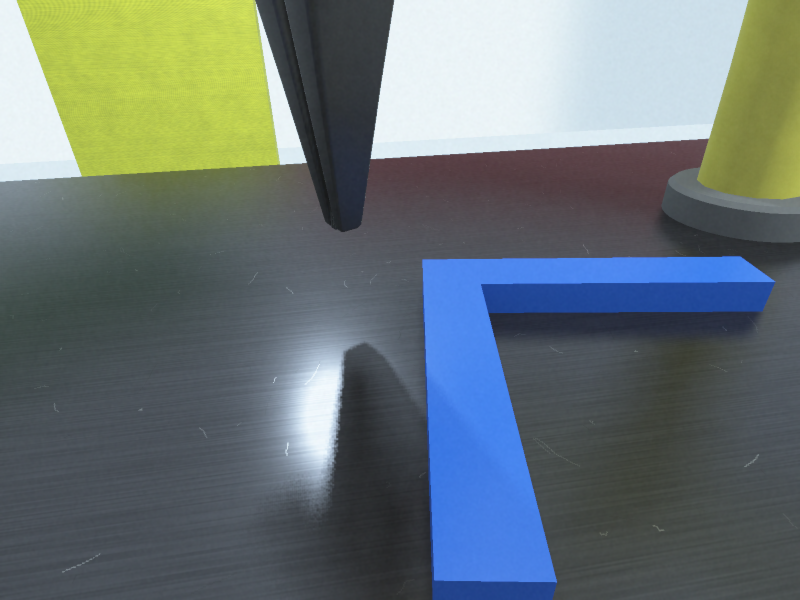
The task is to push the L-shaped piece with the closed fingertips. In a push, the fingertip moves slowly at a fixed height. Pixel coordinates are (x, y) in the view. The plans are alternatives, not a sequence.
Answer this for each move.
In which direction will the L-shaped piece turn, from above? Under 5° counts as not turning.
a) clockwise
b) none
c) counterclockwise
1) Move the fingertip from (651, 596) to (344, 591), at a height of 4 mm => a
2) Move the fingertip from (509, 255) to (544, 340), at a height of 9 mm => b
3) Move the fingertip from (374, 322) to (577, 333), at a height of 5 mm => b
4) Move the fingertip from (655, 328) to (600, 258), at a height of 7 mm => c
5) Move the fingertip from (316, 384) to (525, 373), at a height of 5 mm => c
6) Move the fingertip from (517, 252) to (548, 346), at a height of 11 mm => b
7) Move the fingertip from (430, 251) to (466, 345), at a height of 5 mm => c
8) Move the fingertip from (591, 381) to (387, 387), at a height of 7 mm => a
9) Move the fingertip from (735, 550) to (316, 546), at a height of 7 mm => a
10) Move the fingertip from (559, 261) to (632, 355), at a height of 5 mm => a
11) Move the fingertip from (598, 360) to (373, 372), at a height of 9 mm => a
